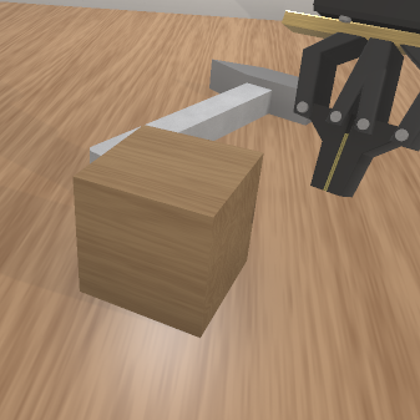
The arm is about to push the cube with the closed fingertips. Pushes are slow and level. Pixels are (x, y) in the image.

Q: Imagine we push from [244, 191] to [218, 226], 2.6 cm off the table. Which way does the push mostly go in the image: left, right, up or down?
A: down

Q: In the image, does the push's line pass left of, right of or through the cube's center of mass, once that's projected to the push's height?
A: Right of it

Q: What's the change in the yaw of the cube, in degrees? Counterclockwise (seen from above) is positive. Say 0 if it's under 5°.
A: -22
